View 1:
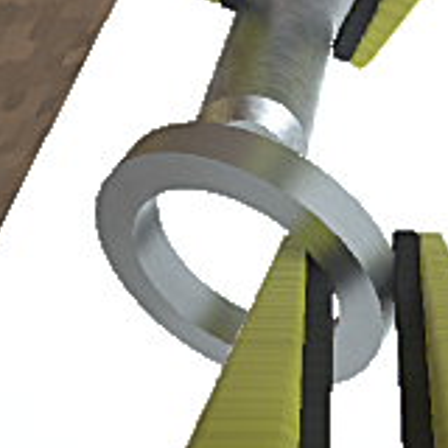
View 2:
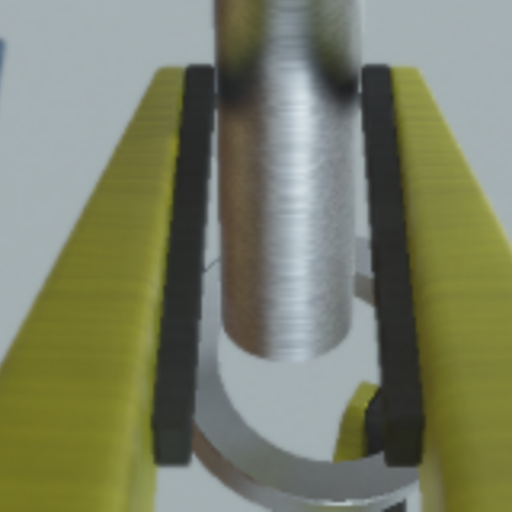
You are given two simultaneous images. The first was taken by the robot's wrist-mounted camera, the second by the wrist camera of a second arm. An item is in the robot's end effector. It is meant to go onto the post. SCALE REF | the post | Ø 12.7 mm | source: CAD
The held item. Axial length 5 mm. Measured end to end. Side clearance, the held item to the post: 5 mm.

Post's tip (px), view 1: (245, 157)
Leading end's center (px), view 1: (256, 243)
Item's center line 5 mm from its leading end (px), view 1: (234, 276)
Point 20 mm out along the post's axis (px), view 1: (215, 262)
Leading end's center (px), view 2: (327, 360)
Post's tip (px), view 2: (286, 331)
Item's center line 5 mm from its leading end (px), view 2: (316, 379)
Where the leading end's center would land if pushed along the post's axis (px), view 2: (328, 303)
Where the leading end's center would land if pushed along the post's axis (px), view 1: (267, 201)
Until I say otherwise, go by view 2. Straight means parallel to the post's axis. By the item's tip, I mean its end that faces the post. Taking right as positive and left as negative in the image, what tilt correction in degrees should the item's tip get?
-13°
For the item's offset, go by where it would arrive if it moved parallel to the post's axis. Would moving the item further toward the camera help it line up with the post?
Yes
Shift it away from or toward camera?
Toward
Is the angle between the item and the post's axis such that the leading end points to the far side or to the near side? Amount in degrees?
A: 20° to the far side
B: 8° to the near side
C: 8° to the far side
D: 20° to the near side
D
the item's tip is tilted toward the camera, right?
yes
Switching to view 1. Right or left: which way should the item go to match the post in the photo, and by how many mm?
Left, 3.4 mm
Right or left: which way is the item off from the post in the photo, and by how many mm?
Right, 3.4 mm
